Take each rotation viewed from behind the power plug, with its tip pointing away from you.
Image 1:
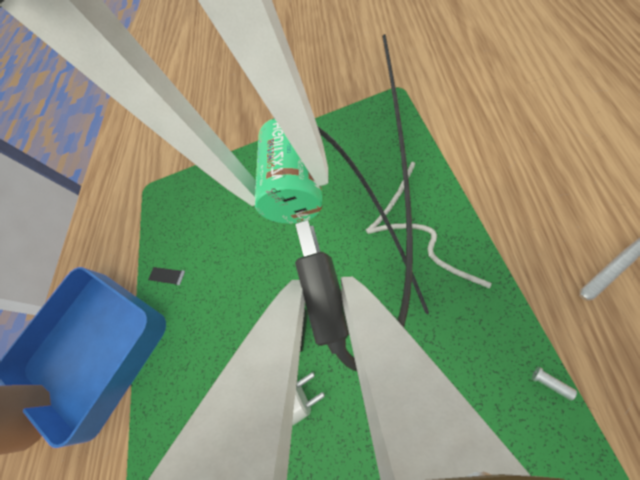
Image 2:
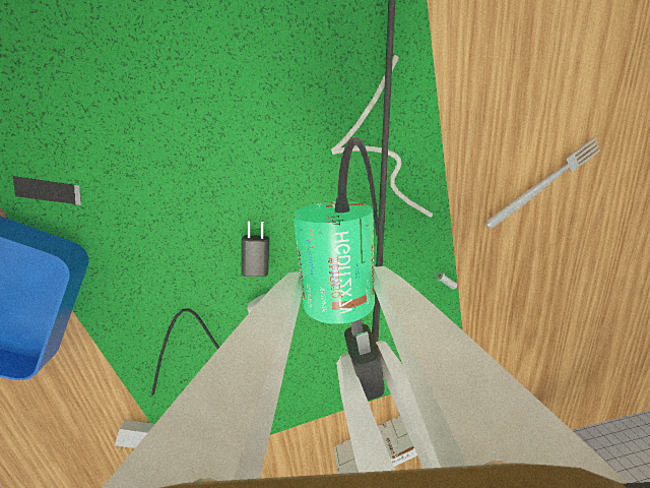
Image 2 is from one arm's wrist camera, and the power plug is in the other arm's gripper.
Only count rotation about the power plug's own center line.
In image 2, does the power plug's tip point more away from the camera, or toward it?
toward
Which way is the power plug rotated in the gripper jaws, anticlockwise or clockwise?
anticlockwise
